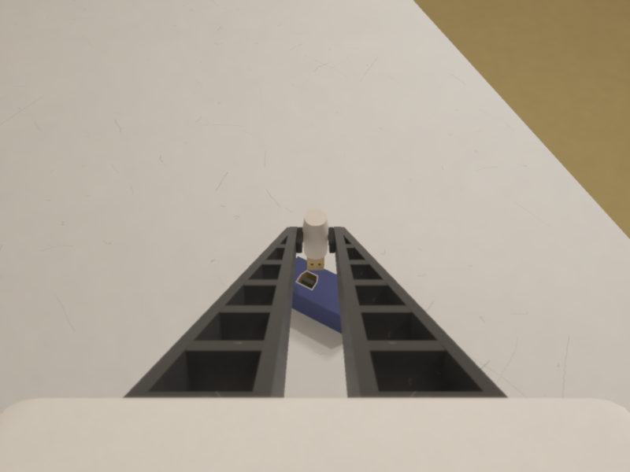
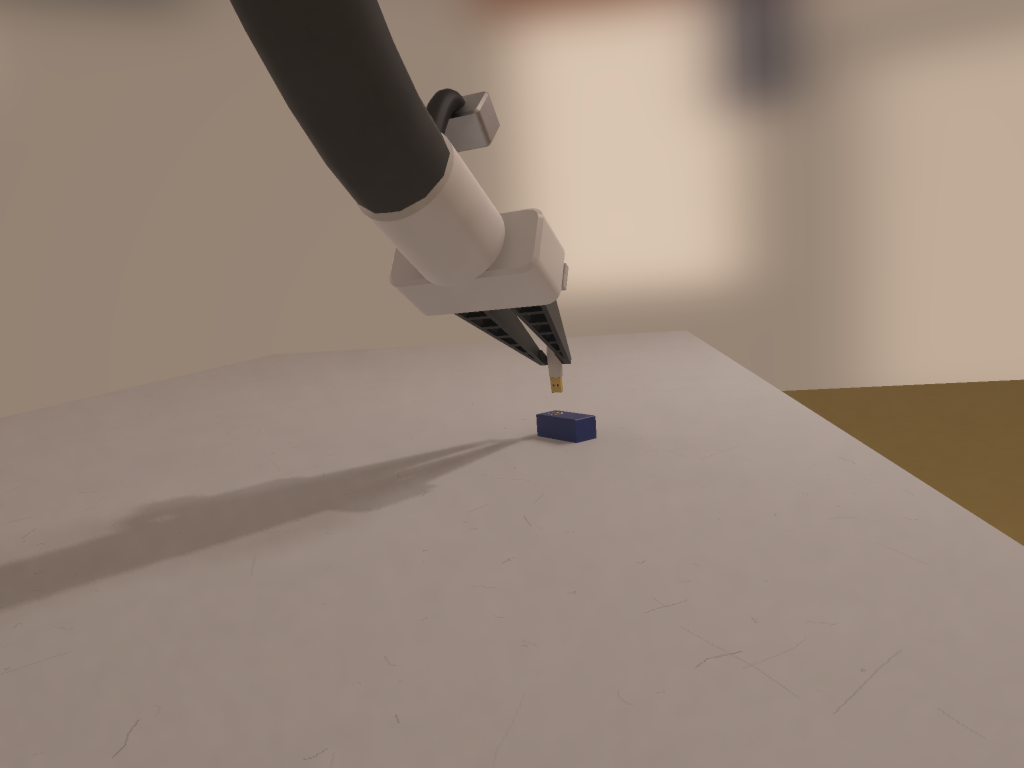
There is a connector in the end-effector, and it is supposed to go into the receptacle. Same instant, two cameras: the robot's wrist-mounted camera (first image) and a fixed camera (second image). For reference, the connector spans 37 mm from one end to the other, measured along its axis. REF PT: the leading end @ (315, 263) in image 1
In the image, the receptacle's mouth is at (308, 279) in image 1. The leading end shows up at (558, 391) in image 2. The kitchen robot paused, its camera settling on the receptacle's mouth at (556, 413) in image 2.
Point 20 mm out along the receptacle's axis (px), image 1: (309, 257)
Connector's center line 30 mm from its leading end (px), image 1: (315, 227)
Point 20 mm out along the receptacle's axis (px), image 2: (554, 388)
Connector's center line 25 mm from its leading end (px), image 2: (554, 359)
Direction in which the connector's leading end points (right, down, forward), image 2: [0.12, 0.98, 0.17]
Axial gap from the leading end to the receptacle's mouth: 17.5 mm
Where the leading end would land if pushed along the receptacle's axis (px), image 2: (559, 414)
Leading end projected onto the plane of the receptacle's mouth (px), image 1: (314, 283)
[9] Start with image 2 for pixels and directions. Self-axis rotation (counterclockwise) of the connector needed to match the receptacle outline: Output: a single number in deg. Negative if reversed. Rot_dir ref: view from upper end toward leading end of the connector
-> -28.7
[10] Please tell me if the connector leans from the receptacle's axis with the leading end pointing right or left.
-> Right
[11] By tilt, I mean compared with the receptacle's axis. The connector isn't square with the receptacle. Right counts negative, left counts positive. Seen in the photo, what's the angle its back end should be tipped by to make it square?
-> -3.1°
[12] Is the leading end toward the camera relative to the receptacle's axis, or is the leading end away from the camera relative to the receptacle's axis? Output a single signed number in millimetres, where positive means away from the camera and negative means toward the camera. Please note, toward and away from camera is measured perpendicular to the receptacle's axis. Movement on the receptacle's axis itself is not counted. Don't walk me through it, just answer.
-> -3.0
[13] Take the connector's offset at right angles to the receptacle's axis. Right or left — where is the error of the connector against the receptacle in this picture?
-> Right
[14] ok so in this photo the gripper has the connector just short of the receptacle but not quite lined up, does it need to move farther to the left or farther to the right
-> farther to the left
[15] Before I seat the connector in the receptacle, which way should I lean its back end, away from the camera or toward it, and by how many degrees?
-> Away from the camera, by 2.3 degrees.
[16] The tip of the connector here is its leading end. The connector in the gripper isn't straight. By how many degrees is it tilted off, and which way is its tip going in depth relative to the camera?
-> 2.3°, tip away from the camera
